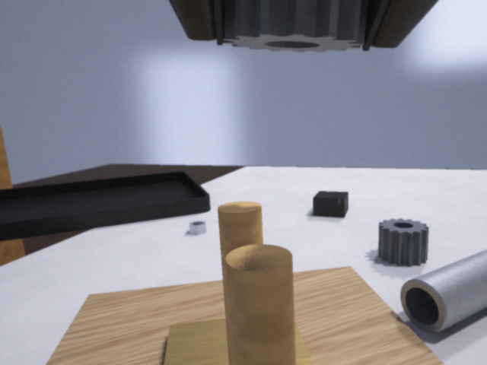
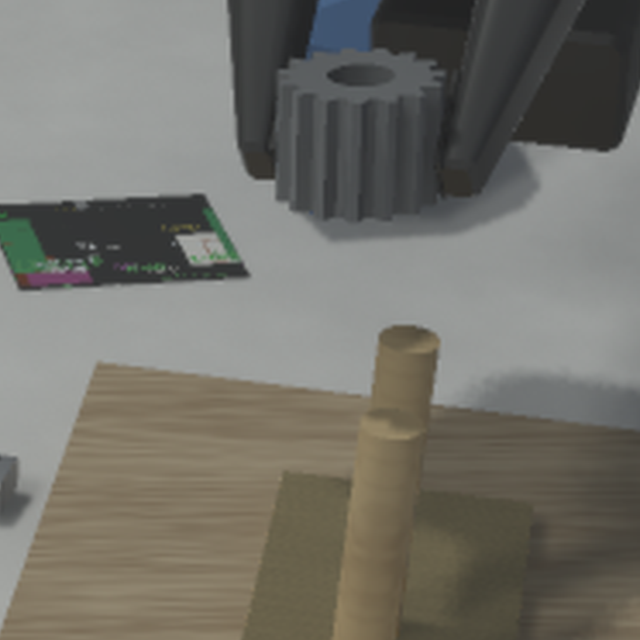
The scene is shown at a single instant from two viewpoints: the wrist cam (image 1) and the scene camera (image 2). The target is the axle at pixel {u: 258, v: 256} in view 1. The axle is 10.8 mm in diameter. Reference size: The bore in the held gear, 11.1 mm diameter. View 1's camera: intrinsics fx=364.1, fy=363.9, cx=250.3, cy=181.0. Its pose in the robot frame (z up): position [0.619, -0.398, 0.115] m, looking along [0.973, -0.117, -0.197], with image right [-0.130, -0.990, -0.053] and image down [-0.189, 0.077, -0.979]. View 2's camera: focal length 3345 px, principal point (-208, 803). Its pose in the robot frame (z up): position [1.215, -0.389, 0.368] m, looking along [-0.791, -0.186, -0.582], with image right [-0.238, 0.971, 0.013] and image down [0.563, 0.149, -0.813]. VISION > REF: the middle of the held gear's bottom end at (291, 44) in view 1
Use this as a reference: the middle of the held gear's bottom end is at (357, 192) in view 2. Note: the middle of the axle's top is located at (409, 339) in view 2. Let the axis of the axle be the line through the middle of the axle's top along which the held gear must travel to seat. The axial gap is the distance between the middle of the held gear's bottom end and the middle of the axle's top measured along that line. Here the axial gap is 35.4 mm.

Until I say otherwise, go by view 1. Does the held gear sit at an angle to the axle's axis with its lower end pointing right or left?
left

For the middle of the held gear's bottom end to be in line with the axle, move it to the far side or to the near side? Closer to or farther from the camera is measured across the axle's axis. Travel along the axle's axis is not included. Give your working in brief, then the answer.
View 1: lower end at (291, 44), axle at (258, 256)
View 2: lower end at (357, 192), axle at (409, 339)
Let g be the gap along the axis, d the offset away from view 1's camera, and s the offset to the right in view 1
s ≈ 7.2 mm
In view 1 it looks 40.6 mm out along the axis: 0.92 g + 0.39 d - 0.03 s = 40.6
In view 2 it looks 22.9 mm out along the axis: 0.89 g - 0.44 d + 0.1 s = 22.9
Solving: g = 35.4 mm, d = 21.2 mm
Final answer: near side

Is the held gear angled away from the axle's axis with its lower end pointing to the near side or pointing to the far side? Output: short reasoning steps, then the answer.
If it were straight, the held gear would be seen about 99° from end-on
It's seen about 97° from end-on
Its top leans 99 - 97 = 2° to the near side, so its lower end points to the far side
Final answer: far side
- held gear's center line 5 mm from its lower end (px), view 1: (293, 17)
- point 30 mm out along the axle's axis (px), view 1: (248, 63)
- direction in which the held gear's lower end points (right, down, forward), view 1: [-0.04, 0.97, 0.25]
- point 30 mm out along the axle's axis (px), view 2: (430, 182)
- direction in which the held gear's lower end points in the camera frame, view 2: [0.05, 0.85, 0.52]
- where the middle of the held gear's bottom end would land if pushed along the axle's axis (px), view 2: (334, 381)
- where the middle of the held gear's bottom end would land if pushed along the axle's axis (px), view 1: (296, 216)
